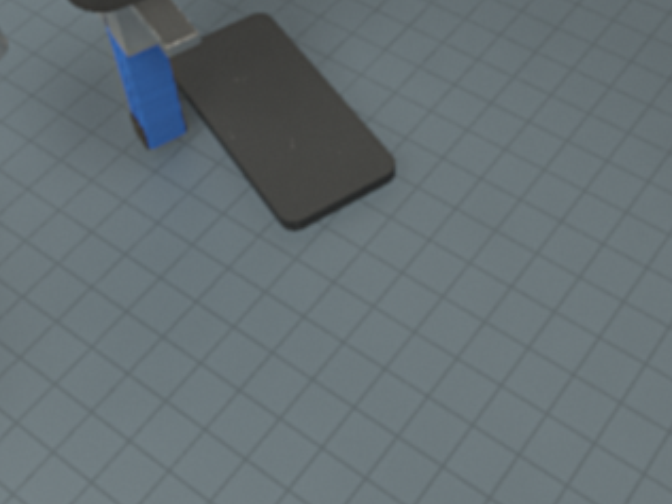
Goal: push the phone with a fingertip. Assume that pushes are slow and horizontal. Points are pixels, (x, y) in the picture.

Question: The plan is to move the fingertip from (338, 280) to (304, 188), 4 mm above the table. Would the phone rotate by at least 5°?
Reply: No

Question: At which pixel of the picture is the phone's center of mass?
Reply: (275, 113)
